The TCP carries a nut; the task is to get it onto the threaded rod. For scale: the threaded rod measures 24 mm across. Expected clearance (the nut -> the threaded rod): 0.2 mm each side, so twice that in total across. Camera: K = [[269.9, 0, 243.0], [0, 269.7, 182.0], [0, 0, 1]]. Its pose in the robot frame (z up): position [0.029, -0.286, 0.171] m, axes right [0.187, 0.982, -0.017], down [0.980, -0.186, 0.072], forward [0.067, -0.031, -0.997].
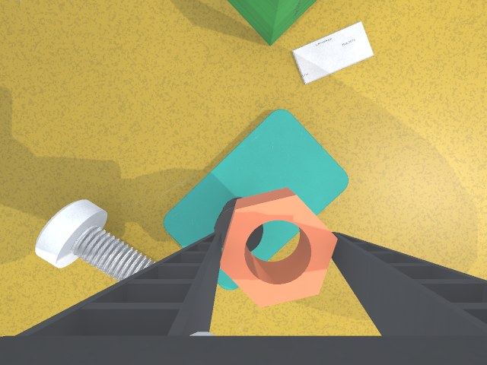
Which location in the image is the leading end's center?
(272, 235)
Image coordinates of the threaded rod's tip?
(238, 231)
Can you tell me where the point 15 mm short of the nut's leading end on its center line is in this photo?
(276, 247)
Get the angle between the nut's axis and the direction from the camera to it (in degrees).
18.9
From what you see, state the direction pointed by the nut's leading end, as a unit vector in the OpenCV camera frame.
[0.00, -0.12, 0.99]
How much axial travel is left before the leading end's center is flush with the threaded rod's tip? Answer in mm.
Unclear from nearly end-on: about 6 to 20 mm. A side view would settle it.
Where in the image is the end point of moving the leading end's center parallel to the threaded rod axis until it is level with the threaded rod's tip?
(270, 230)
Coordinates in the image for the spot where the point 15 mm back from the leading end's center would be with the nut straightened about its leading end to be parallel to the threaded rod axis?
(275, 245)
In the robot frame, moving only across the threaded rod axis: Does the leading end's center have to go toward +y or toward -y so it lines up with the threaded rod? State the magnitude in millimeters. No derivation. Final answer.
15 mm -y
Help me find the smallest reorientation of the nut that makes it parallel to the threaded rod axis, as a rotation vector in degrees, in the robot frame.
[0, -3, 0]
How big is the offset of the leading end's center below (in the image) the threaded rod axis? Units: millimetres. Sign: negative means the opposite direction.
-1
